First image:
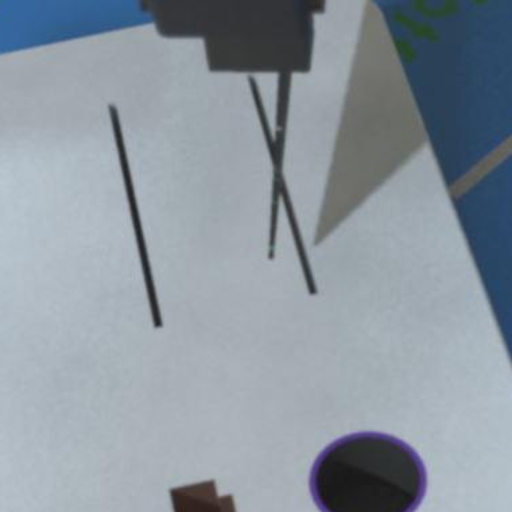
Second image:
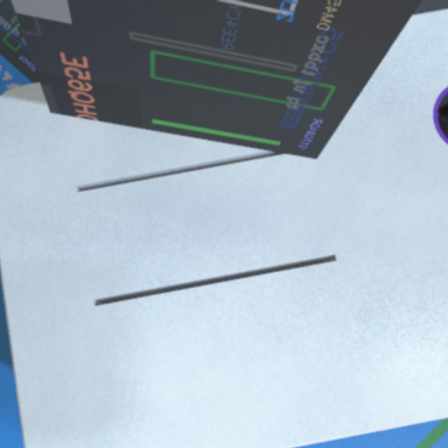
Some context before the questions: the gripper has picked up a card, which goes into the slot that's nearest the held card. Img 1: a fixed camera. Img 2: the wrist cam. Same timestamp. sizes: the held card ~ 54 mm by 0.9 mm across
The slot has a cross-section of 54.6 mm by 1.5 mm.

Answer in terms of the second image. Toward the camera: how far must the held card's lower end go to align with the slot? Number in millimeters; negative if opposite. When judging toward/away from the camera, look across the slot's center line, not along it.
+1.6
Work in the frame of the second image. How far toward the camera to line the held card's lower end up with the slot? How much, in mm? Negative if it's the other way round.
+1.6
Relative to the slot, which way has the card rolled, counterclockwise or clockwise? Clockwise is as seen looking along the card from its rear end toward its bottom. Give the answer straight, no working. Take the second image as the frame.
clockwise
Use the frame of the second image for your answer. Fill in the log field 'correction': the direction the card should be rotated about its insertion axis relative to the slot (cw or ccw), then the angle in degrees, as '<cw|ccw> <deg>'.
ccw 17
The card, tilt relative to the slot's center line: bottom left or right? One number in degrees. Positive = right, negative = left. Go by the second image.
-11
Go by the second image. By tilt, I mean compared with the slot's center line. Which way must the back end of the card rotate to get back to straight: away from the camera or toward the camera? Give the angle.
Toward the camera, 4°
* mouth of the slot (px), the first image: (280, 177)
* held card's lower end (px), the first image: (284, 122)
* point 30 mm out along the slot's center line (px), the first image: (267, 49)
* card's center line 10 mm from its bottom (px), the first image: (286, 86)
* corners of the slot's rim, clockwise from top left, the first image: (247, 77), (255, 75), (317, 289), (308, 291)
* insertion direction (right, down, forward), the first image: [0.10, 0.57, 0.81]
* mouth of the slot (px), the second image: (194, 167)
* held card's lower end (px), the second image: (188, 135)
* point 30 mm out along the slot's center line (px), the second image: (178, 102)
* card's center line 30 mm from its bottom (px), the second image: (202, 27)
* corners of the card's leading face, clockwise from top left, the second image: (58, 110), (310, 154), (310, 158), (57, 114)
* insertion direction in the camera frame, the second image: [0.01, 0.12, 0.99]
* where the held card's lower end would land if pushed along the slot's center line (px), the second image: (194, 160)
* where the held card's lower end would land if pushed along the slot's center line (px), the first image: (289, 176)
